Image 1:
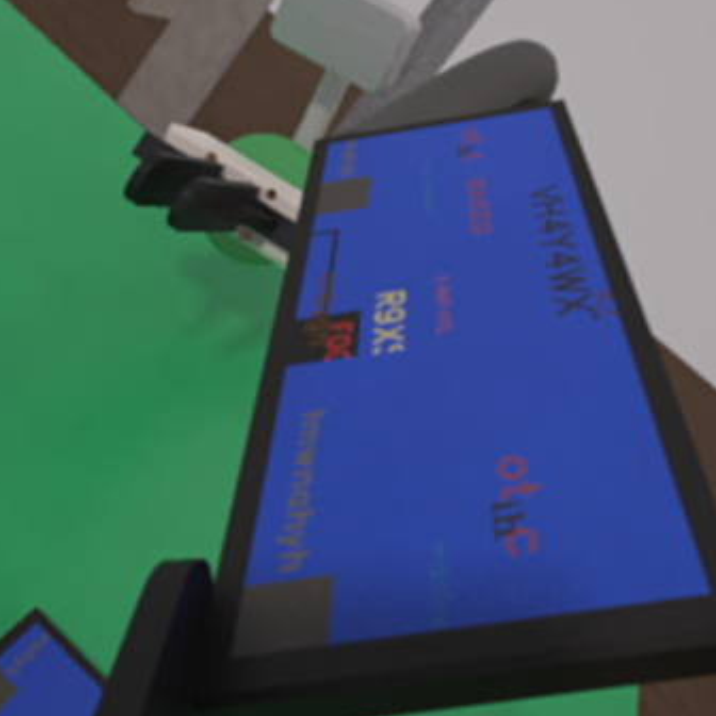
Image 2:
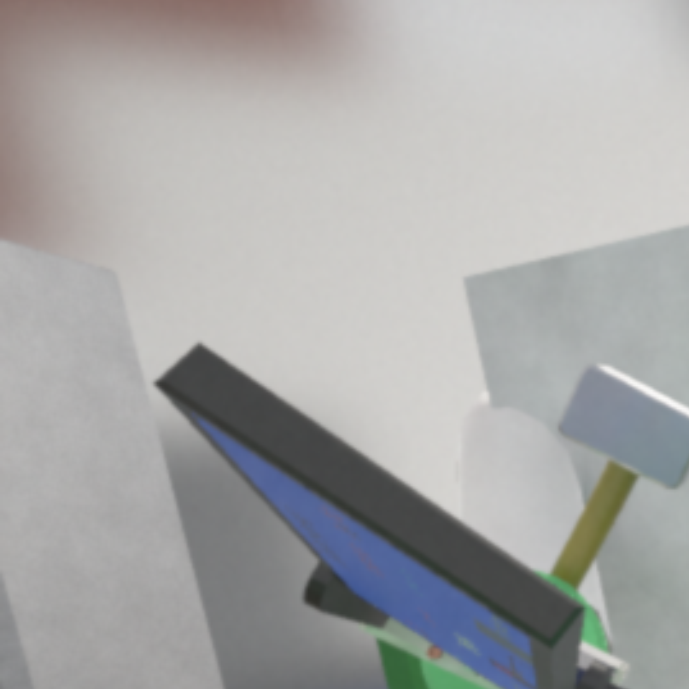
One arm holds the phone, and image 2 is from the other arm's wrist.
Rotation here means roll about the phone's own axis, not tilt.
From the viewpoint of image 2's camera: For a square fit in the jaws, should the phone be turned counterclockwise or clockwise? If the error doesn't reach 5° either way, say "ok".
Counterclockwise

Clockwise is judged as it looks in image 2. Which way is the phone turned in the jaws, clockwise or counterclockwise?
Clockwise

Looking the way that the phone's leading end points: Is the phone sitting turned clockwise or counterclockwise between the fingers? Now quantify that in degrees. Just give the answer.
8° counterclockwise
